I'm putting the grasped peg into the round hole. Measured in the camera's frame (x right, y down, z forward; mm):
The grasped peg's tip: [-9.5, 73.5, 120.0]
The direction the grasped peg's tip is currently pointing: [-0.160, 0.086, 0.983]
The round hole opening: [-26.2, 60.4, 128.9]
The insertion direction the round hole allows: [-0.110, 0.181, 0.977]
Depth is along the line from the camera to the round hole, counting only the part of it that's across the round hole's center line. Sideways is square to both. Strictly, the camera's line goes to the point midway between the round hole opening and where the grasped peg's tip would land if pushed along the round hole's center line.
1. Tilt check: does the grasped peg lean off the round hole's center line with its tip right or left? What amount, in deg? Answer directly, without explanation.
Left, 3°

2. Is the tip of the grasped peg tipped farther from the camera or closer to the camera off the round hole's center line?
Closer

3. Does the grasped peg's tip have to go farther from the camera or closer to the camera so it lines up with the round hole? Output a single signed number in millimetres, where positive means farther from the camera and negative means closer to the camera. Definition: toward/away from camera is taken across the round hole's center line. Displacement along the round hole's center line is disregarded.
-13

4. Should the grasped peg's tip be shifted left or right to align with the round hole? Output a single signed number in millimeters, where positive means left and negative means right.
17
